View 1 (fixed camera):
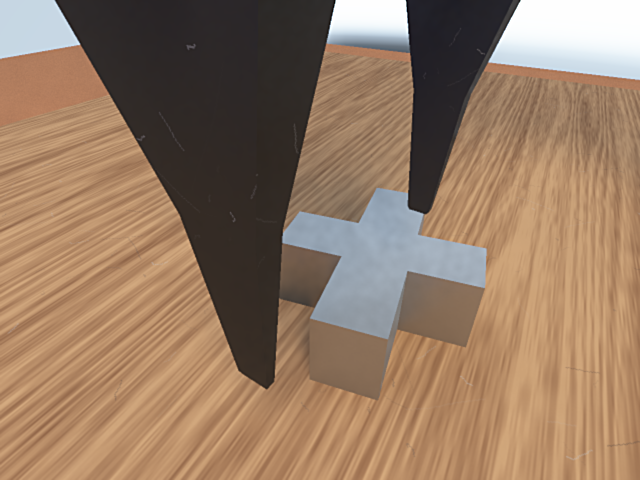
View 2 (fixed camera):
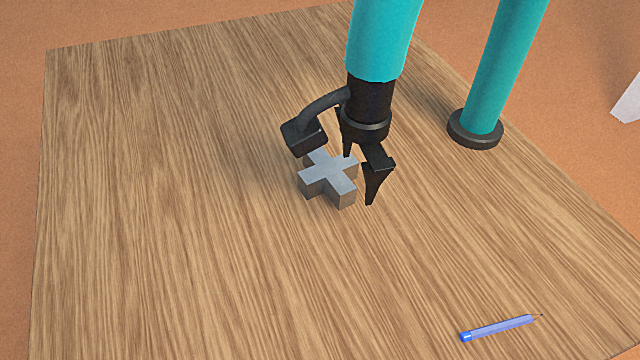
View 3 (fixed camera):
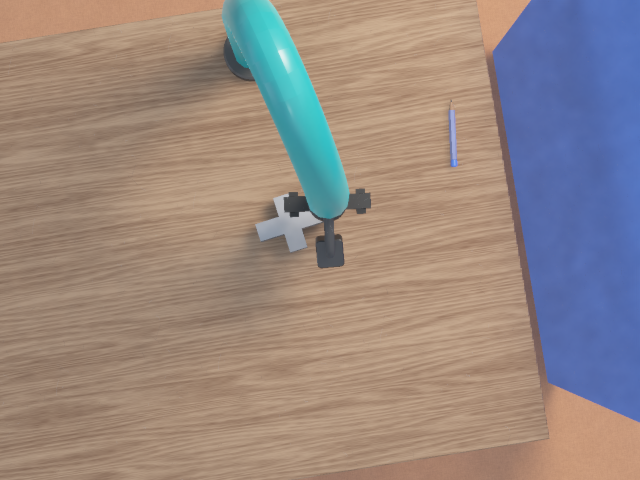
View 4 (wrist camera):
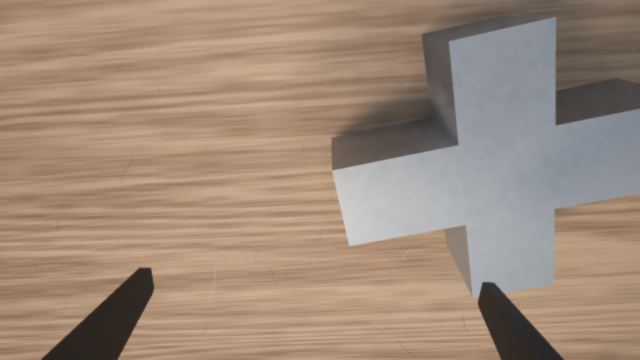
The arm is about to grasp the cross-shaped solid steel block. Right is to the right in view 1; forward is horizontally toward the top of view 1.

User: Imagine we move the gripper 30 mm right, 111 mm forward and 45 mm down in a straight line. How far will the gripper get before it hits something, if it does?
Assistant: About 87 mm
